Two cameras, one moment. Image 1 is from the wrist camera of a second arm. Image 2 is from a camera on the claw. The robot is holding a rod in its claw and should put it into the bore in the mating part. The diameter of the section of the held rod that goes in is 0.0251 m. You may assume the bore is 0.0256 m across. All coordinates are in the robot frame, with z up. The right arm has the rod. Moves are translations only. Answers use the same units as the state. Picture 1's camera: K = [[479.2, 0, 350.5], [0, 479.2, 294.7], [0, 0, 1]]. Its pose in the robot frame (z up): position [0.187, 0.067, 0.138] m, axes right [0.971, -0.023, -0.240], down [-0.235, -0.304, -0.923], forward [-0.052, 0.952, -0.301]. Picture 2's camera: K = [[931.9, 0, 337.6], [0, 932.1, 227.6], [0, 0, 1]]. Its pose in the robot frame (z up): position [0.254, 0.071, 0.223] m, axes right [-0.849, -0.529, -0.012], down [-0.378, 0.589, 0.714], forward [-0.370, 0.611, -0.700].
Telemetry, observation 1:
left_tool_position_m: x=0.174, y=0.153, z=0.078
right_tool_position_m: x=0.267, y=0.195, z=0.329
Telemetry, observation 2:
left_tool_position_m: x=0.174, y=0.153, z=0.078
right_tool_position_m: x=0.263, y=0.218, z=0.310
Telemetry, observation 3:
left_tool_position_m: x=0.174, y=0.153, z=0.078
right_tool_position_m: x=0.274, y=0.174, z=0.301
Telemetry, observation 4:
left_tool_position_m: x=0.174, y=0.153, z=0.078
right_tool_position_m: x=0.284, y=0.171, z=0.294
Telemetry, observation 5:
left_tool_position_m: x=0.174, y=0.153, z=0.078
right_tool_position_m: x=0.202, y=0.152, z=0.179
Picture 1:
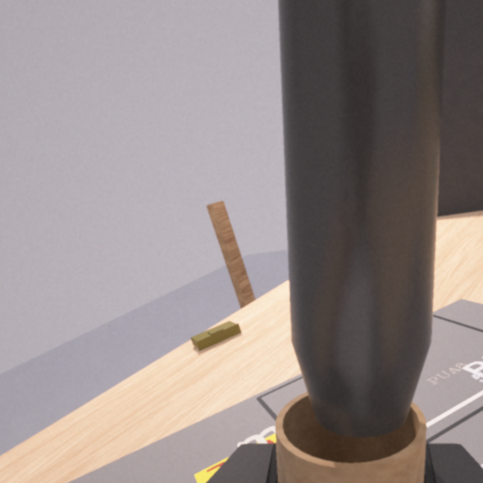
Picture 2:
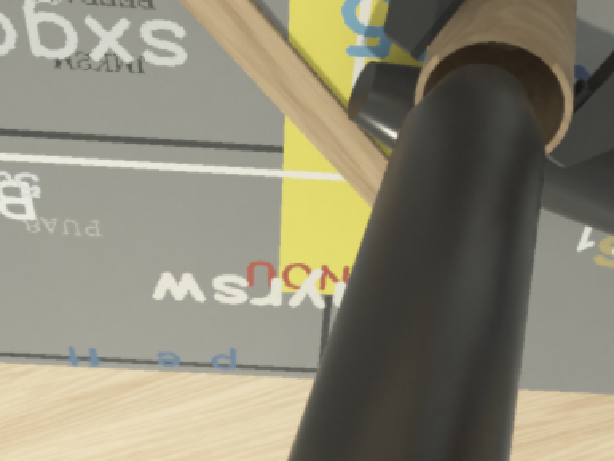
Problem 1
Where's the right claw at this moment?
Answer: x=0.202, y=0.152, z=0.179

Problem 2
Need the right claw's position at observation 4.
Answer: x=0.284, y=0.171, z=0.294

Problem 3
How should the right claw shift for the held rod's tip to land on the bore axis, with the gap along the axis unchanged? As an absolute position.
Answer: x=0.200, y=0.151, z=0.179

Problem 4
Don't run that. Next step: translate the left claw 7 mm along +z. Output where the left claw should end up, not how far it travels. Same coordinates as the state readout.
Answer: x=0.174, y=0.153, z=0.085
